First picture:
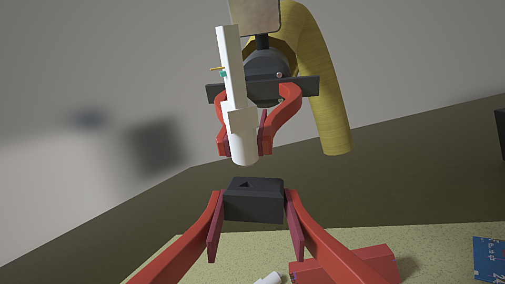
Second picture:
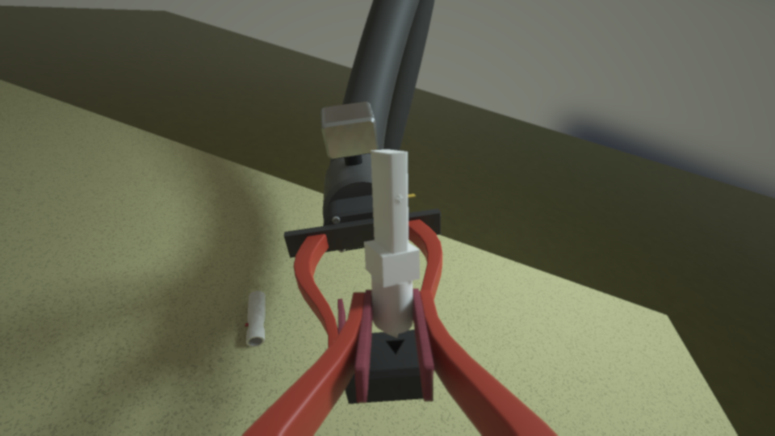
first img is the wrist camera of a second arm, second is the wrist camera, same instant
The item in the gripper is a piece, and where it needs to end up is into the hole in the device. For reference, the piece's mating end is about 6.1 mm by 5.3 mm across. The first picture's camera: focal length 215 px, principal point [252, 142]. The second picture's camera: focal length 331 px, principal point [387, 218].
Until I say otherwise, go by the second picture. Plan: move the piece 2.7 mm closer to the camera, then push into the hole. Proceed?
Not yet. That move goes the wrong way. Tilt the piece's back end 5° left and 14° closer to the camera, pivoting on its tip. Roll it 25° clockwise, as seen from its back end. Shift the piece 2.7 mm farther from the camera. Then guide it straight in.
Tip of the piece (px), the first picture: [246, 165]
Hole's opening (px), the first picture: [246, 184]
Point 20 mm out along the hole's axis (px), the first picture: [245, 147]
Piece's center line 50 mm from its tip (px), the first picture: [231, 63]
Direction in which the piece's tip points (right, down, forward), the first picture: [0.11, 0.88, 0.47]
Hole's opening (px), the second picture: [395, 344]
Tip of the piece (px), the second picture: [393, 332]
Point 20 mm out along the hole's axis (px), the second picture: [390, 306]
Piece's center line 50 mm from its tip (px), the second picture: [389, 195]
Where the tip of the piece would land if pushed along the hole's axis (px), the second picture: [395, 350]
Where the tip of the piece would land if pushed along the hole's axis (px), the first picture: [247, 182]

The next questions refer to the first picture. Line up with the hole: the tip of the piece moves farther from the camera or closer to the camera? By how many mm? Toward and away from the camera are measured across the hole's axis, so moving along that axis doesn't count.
Closer, 2.6 mm
